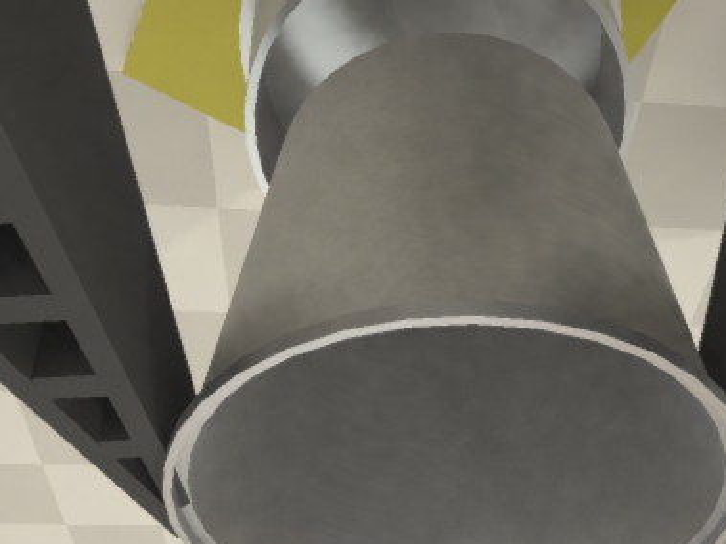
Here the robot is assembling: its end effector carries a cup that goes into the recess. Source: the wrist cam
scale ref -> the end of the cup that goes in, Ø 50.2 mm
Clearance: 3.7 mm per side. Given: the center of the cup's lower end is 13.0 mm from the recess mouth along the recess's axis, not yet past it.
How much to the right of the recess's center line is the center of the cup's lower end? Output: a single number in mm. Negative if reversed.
0.1
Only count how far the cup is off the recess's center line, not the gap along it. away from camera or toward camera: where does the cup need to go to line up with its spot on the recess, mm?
toward camera, 0.9 mm
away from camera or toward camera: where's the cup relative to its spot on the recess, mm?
away from camera, 0.9 mm
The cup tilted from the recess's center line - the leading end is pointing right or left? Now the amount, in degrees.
3 deg right
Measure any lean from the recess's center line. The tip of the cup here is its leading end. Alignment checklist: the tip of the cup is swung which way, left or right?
right
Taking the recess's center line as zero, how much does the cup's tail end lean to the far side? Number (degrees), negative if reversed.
4
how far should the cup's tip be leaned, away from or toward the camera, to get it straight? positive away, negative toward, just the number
+4°
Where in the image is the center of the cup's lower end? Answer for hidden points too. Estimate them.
[448, 197]
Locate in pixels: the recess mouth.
[441, 141]
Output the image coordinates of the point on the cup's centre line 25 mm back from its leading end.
[451, 321]
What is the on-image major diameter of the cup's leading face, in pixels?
338
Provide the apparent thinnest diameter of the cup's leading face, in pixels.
283
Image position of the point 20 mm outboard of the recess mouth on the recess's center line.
[450, 221]
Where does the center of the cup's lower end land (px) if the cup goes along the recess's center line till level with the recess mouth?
[442, 146]
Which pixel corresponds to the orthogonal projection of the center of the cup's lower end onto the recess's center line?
[446, 192]
